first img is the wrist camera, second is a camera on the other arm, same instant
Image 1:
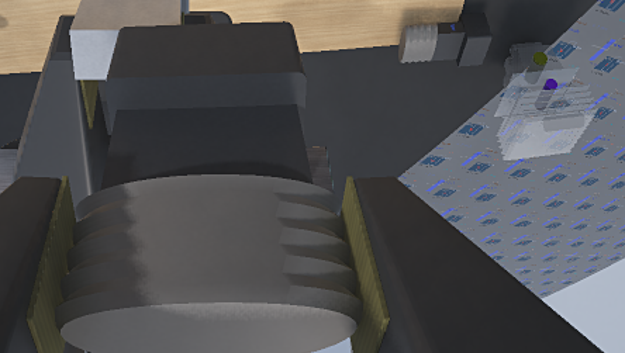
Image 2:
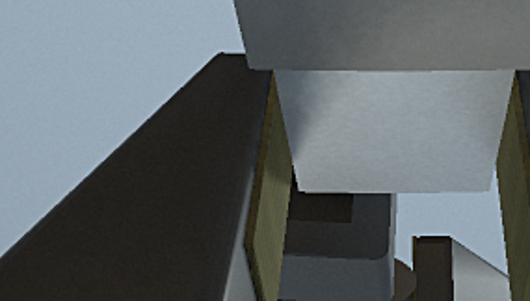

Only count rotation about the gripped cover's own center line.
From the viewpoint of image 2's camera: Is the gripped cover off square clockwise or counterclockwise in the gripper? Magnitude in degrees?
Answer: Clockwise, 2°
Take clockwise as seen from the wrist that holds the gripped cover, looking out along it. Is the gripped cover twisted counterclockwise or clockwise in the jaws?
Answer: Counterclockwise
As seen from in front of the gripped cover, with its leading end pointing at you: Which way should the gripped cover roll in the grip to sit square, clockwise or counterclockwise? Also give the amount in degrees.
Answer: Counterclockwise, 2°
